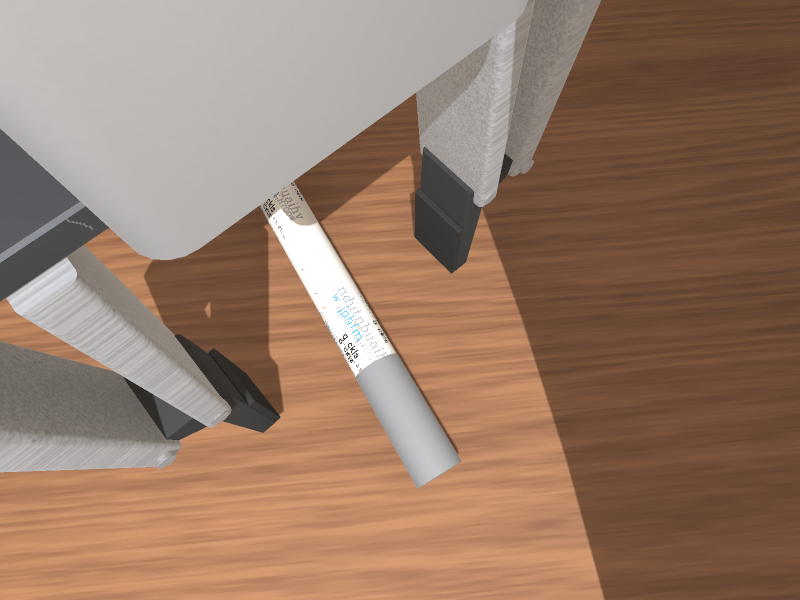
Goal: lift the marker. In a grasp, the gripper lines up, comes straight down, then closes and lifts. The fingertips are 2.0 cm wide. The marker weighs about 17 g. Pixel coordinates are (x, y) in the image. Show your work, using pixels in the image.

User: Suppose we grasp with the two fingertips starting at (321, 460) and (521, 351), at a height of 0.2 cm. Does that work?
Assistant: Way in: clear.
The fingers overlap it by 1.4 cm from their tips.
Width at the pads: 1.7 cm
Once gripped, the pads press on it head-on.
Weight: about 17 g
Center of mass: (336, 296), 4.7 cm horizontally from the middle of where it's gripped
The pads can hold that.
Answer: Yes.
